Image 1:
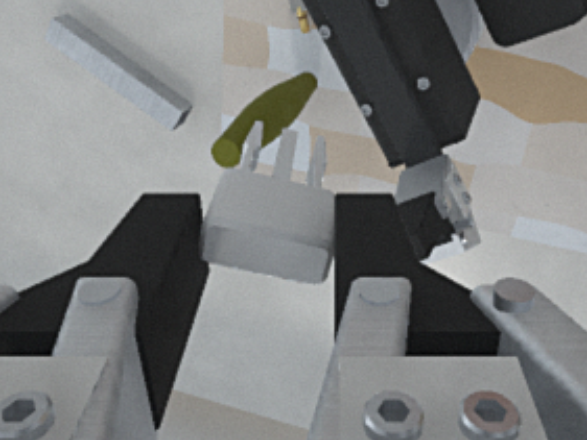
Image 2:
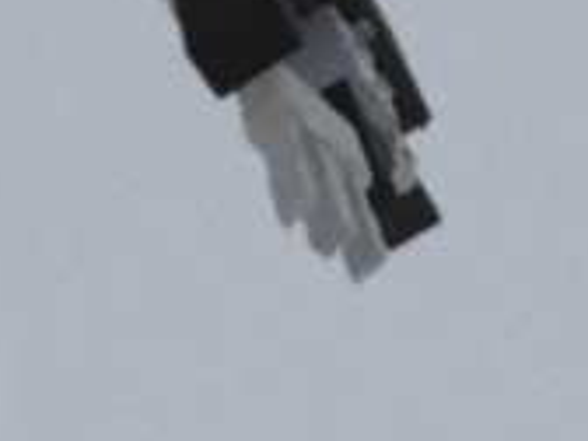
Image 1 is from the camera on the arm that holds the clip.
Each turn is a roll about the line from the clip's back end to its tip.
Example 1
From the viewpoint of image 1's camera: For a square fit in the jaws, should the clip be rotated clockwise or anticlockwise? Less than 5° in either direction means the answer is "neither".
anticlockwise
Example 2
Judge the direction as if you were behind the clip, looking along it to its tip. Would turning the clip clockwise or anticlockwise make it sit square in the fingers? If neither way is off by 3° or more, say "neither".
anticlockwise
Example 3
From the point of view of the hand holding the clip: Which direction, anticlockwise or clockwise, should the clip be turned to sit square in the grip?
anticlockwise
